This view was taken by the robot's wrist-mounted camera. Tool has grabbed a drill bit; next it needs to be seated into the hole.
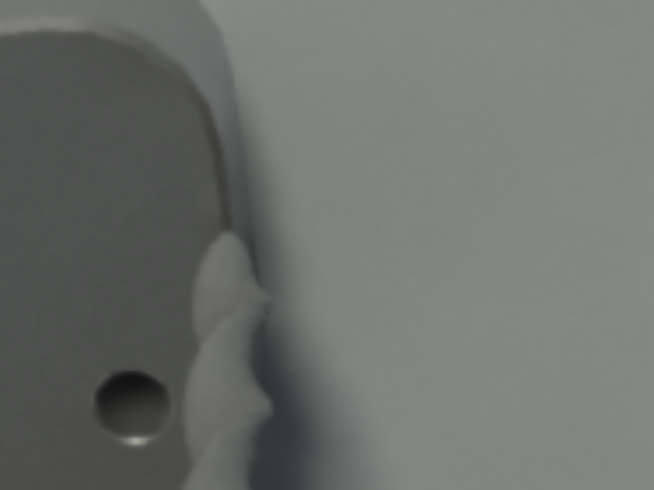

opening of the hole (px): (132, 406)
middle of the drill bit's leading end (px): (234, 266)
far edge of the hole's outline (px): (128, 440)
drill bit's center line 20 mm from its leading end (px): (229, 399)
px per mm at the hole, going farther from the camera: 10.9
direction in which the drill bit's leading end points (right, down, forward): [0.01, -0.38, 0.93]
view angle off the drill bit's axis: 26°
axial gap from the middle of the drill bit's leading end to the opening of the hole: 1.9 mm
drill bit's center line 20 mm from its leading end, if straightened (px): (221, 397)
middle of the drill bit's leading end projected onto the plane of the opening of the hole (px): (235, 255)
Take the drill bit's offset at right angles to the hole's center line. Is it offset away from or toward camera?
Toward
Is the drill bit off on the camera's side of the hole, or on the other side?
the camera's side
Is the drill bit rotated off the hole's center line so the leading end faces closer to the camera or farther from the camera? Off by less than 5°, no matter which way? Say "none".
none
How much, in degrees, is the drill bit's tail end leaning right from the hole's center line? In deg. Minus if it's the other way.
1
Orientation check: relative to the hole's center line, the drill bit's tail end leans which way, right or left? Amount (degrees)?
1° right
